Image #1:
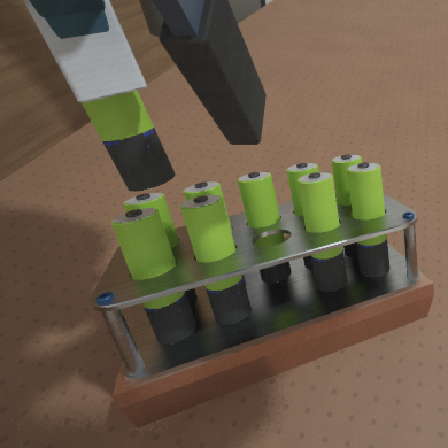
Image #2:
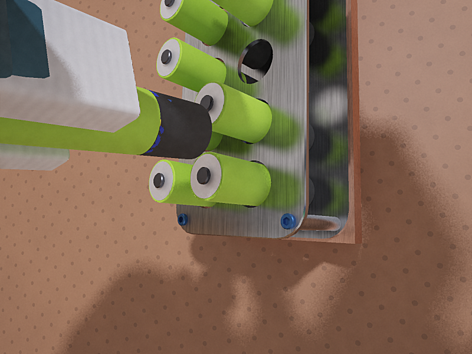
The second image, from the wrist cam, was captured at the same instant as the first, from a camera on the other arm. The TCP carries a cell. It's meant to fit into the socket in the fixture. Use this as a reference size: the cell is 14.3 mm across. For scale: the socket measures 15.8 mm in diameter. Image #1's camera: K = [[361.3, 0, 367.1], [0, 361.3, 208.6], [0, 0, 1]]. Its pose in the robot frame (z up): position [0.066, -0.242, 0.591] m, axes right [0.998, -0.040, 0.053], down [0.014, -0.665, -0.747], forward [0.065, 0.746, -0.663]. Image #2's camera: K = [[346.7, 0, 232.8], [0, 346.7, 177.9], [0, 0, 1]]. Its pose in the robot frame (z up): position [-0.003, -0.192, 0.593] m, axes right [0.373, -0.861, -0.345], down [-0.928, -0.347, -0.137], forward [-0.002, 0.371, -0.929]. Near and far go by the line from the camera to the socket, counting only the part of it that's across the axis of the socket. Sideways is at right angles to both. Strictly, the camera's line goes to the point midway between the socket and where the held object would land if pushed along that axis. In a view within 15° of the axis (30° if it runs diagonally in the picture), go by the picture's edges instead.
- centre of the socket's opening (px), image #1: (271, 237)
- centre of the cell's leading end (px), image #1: (152, 182)
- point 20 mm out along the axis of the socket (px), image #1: (261, 190)
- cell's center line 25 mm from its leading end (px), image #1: (114, 105)
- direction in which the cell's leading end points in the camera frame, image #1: [0.17, 0.87, 0.47]
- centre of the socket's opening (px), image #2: (254, 61)
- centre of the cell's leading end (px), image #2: (191, 131)
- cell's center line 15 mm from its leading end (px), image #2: (143, 122)
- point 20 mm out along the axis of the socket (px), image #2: (213, 37)
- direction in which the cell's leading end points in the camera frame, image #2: [0.60, 0.02, 0.80]
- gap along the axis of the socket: 32.3 mm
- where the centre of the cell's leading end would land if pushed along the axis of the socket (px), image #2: (268, 153)
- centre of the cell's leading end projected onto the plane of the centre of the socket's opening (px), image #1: (181, 268)
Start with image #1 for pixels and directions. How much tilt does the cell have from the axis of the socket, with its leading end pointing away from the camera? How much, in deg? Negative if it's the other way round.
+5
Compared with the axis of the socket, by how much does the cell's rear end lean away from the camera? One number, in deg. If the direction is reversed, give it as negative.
-5
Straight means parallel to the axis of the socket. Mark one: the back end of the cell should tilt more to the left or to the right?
right
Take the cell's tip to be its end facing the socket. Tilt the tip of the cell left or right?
Left
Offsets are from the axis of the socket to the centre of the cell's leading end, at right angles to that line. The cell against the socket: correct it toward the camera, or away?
away
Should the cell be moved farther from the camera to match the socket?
Yes
